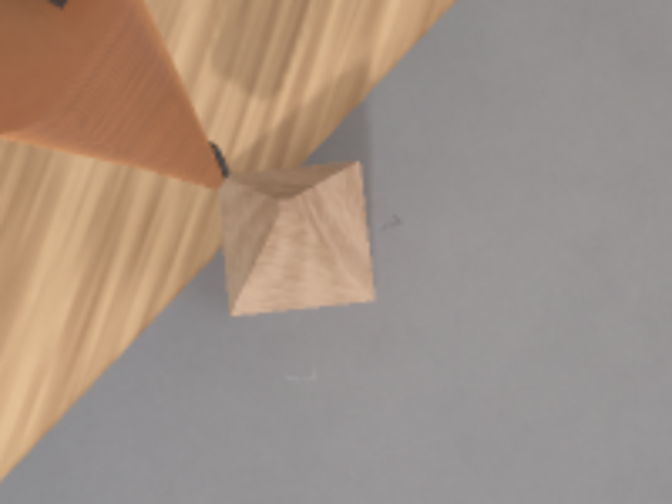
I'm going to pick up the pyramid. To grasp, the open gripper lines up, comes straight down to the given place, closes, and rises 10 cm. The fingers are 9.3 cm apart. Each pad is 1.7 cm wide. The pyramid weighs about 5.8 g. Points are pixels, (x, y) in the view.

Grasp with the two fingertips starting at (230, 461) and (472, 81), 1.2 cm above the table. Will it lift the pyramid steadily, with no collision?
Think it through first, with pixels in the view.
Way in: clear.
The fingers overlap it by 0.7 cm from their tips.
They meet a corner or a slope.
That's too steep for friction to hold.
Answer: No.
